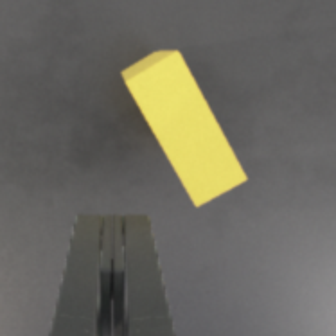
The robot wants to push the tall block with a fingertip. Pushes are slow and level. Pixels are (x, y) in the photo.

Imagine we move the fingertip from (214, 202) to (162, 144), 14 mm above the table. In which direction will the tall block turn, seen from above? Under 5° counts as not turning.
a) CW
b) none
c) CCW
a
